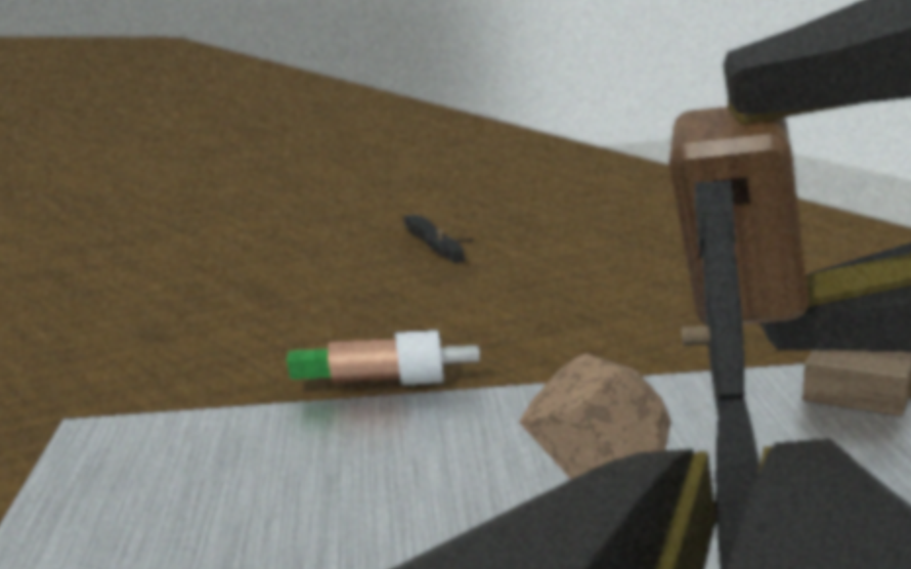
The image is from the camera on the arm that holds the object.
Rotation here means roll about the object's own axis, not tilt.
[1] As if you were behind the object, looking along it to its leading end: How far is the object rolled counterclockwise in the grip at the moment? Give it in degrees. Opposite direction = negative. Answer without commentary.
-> -10
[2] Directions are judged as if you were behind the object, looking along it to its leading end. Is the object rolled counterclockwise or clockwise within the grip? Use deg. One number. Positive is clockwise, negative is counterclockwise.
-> 10
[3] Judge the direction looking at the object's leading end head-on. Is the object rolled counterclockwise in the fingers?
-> Yes
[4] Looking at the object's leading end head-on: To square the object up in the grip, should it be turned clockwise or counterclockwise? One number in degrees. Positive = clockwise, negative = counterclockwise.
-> 10
